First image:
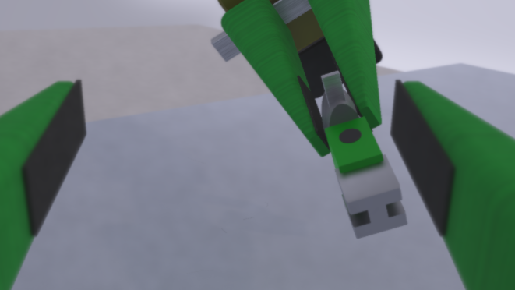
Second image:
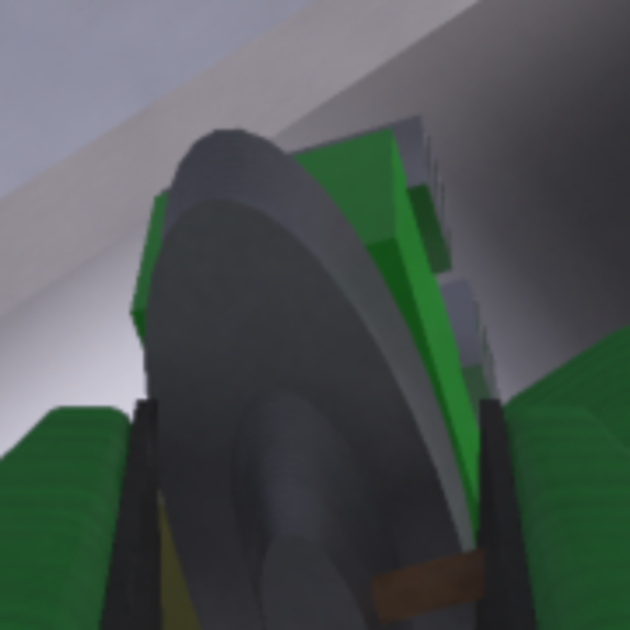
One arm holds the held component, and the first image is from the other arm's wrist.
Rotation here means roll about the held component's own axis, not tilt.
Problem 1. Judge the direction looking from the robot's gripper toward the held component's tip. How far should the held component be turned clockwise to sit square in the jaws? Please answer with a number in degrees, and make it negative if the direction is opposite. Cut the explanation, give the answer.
17
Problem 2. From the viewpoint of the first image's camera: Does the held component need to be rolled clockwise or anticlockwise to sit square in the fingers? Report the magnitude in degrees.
anticlockwise, 17 degrees
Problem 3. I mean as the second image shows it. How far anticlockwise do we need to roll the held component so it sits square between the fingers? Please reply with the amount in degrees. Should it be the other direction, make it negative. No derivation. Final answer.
-17
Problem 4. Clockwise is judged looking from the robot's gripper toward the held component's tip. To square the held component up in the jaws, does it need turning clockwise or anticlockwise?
clockwise
